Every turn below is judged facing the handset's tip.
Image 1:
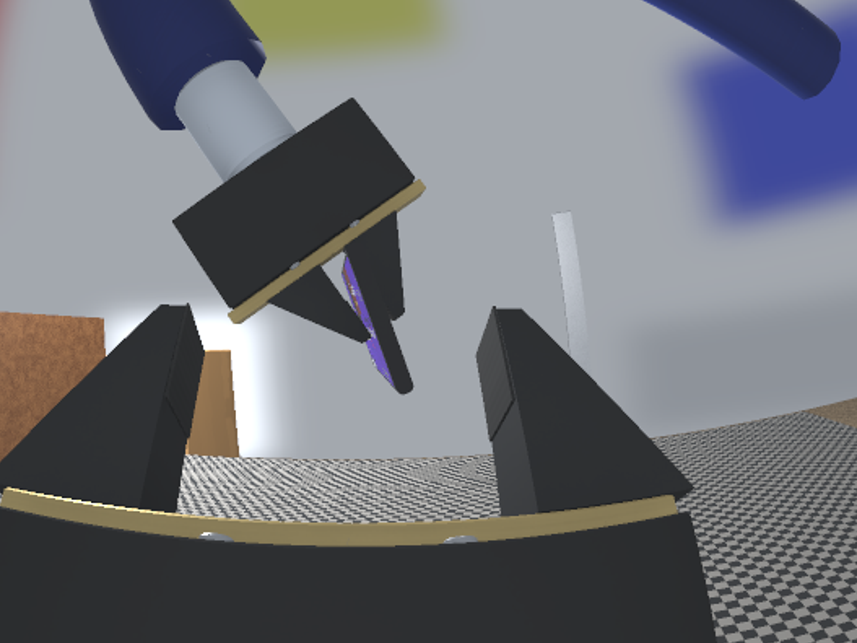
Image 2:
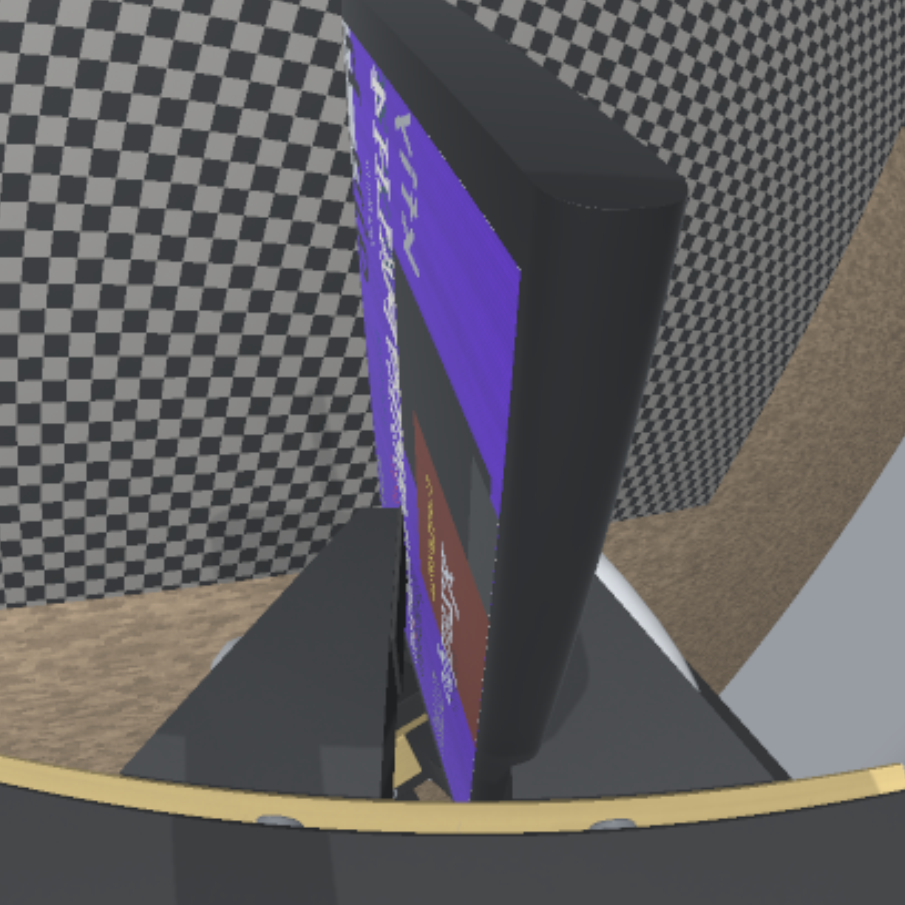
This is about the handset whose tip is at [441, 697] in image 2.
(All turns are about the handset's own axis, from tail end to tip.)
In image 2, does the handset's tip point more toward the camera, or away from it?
Away

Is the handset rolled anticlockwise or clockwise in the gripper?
Clockwise

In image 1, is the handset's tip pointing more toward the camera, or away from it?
Toward
